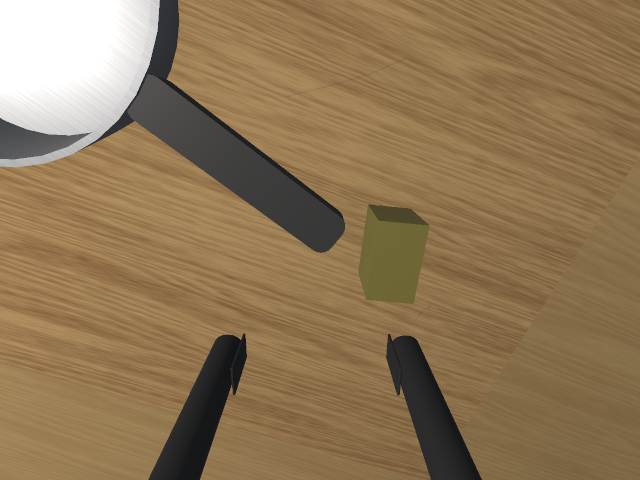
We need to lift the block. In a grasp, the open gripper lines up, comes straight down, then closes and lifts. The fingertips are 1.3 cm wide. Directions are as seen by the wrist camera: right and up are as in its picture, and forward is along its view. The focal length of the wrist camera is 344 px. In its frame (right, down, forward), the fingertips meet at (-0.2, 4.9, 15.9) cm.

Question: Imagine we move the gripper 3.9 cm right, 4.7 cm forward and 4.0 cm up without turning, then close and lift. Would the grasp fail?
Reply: No.

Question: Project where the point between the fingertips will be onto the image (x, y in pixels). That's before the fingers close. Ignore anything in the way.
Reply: (382, 254)

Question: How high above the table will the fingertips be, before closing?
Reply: 1.1 cm

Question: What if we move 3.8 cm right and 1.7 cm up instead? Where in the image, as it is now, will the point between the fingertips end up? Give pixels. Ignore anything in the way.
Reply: (398, 309)

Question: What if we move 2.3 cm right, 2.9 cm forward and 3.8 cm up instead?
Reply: (358, 259)

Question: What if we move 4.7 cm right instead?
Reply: (418, 345)

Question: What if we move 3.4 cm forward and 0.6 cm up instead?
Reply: (317, 316)

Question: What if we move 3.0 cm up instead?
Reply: (316, 281)

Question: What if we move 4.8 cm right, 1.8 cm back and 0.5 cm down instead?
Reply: (433, 370)

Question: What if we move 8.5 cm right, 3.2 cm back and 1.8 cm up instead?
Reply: (545, 322)

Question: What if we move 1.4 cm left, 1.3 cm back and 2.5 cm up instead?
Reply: (283, 295)
